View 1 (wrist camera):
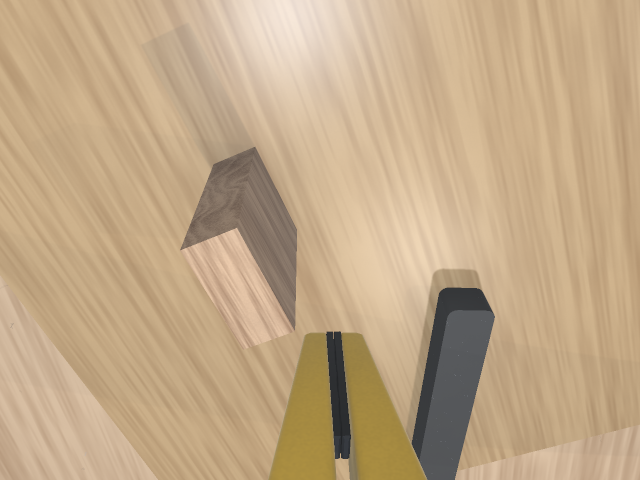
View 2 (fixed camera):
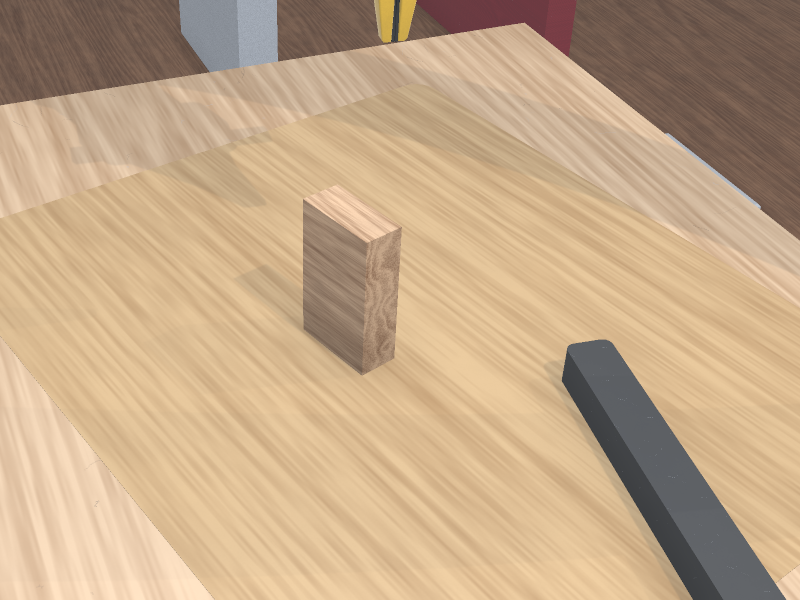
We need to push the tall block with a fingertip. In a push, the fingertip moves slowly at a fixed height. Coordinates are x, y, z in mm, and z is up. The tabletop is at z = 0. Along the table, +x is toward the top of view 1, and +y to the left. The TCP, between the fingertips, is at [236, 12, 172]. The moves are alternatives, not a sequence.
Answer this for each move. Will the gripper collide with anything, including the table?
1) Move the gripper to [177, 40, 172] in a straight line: No.
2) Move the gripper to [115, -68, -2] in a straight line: Yes.
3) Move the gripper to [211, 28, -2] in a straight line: Yes.
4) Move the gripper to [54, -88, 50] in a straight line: No.
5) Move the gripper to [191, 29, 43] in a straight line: Yes.
